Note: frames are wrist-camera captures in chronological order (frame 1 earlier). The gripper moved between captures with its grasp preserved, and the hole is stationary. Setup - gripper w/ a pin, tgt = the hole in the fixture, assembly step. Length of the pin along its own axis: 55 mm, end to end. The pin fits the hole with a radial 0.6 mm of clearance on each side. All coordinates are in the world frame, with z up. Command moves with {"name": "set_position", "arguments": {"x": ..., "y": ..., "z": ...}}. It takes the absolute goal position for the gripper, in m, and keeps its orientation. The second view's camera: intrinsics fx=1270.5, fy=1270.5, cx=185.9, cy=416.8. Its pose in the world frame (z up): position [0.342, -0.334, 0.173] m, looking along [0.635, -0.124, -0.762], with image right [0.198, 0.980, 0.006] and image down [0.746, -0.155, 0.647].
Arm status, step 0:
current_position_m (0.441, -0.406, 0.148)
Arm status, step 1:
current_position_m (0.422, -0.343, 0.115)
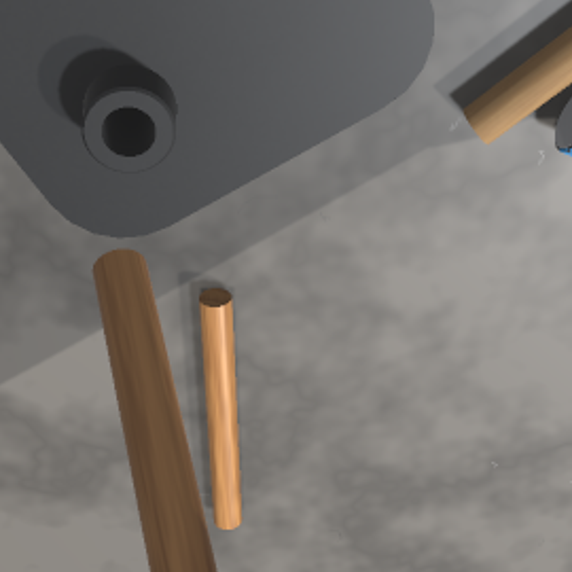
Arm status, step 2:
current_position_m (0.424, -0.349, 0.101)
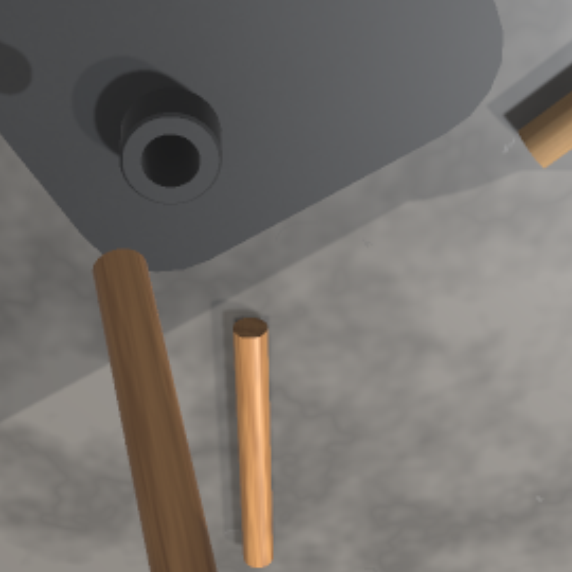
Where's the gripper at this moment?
(0.424, -0.349, 0.101)
